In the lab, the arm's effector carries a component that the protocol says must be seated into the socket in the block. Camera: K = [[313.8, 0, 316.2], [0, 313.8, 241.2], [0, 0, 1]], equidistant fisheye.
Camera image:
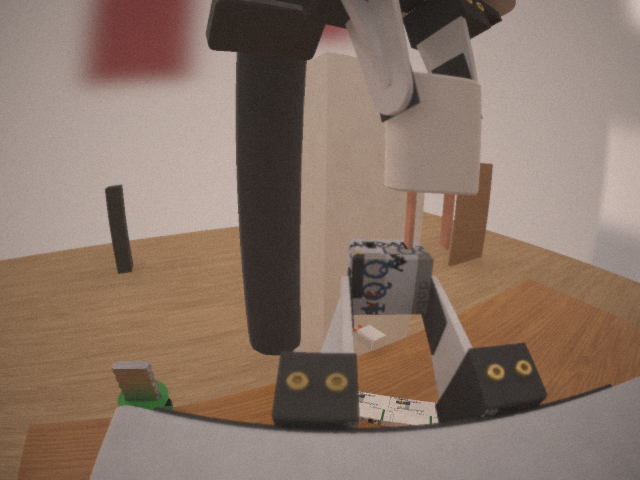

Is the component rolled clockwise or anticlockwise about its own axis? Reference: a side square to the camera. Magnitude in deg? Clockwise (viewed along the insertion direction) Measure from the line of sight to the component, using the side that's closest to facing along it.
18° anticlockwise

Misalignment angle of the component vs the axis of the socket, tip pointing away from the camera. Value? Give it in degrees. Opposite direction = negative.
0

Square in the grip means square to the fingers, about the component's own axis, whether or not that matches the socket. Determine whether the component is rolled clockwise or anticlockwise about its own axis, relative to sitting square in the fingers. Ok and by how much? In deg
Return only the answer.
31° clockwise

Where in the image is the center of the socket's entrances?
(389, 245)

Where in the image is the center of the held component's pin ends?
(426, 247)

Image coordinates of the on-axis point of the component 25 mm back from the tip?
(432, 169)

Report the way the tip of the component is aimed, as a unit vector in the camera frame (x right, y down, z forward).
[0.00, 0.96, 0.27]

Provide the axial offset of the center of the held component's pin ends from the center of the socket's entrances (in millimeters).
1.3

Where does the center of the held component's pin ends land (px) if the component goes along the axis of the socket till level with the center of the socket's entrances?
(426, 250)
